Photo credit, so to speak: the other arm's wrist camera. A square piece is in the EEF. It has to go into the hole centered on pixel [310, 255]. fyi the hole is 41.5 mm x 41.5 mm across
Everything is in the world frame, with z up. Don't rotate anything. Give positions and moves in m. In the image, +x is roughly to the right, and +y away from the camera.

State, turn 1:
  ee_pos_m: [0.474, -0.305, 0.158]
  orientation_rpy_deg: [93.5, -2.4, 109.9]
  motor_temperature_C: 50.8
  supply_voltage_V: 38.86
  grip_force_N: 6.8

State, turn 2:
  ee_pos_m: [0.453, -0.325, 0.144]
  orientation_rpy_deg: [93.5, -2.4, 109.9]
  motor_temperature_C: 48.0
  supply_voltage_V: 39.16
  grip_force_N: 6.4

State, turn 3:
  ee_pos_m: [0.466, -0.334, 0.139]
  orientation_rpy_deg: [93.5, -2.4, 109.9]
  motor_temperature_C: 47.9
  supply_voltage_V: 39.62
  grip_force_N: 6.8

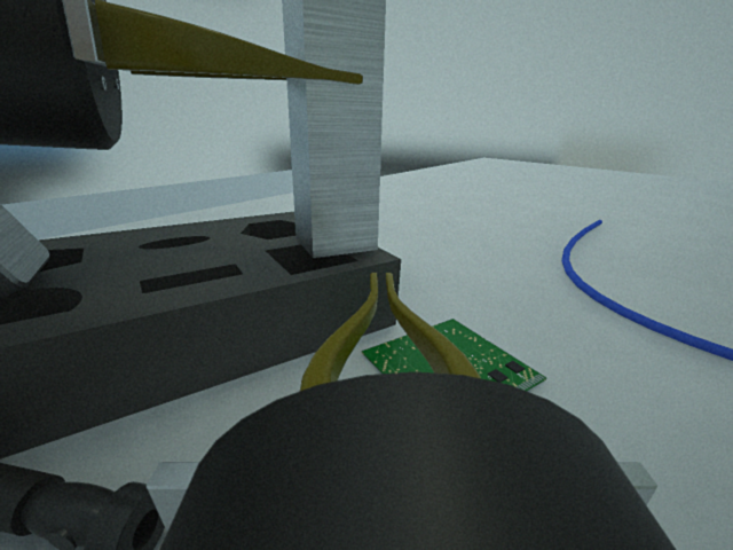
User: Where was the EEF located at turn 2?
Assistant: [0.453, -0.325, 0.144]
